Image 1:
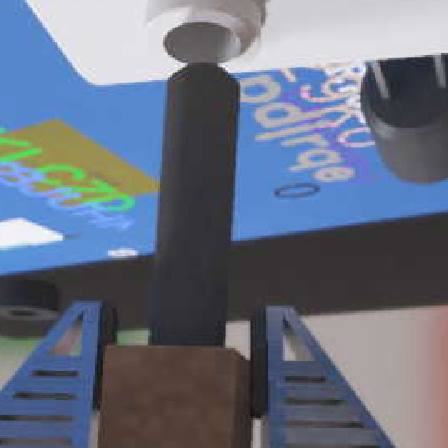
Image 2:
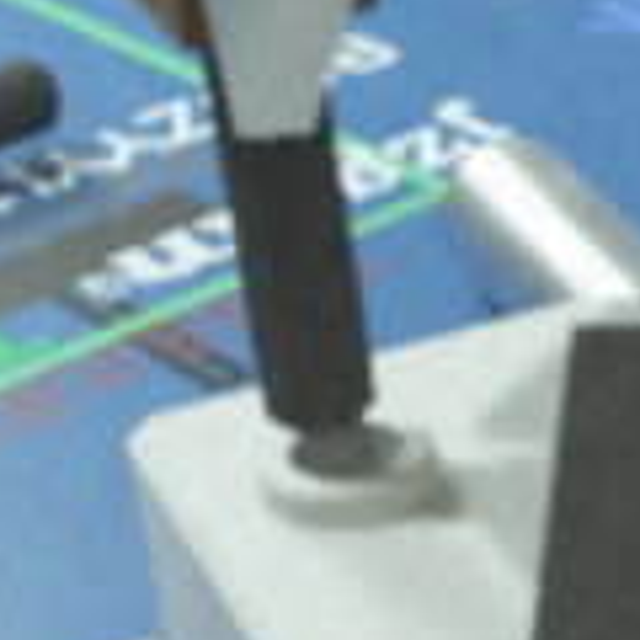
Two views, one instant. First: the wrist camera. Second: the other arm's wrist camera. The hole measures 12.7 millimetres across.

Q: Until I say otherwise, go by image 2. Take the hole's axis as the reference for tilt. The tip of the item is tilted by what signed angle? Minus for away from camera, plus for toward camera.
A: +2°

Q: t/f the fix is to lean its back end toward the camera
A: true

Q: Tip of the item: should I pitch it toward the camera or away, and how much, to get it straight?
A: Away, 2°

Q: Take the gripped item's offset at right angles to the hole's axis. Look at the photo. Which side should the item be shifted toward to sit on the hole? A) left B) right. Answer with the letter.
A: B
